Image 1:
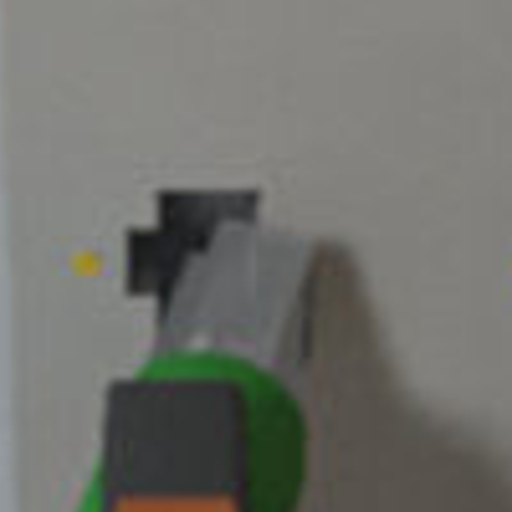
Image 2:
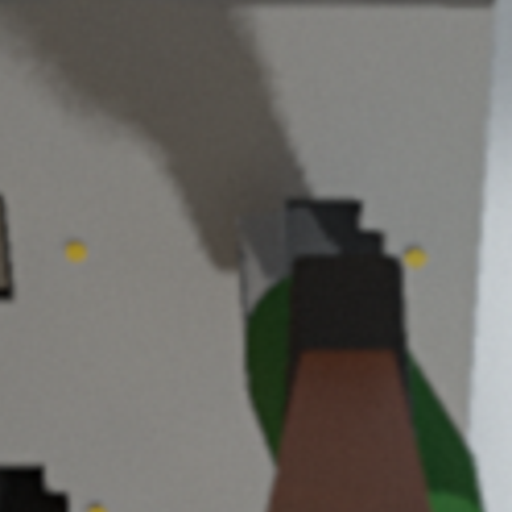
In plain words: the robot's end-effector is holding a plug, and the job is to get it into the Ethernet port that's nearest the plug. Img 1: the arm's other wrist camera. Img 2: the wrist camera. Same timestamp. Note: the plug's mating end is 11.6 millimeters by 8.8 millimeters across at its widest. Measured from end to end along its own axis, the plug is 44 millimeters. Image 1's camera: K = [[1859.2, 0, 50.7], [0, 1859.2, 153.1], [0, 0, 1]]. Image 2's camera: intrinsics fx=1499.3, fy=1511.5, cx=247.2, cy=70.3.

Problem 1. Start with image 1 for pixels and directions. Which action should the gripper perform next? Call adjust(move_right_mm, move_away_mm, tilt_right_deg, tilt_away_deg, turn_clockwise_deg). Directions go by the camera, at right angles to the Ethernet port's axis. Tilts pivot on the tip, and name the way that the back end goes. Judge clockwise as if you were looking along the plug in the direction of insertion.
adjust(-4.3, -0.6, 15, -8, 1)
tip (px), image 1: (268, 288)
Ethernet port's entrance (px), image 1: (206, 264)
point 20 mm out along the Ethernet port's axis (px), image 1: (212, 427)
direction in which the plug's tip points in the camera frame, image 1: [0.30, -0.57, 0.76]
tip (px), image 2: (274, 269)
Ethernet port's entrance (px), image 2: (321, 255)
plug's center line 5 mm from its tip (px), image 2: (286, 294)
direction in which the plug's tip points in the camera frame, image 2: [-0.20, -0.31, 0.93]
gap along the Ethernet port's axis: 2.8 mm
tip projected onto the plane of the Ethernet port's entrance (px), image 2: (275, 251)
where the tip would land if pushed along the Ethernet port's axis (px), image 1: (266, 267)
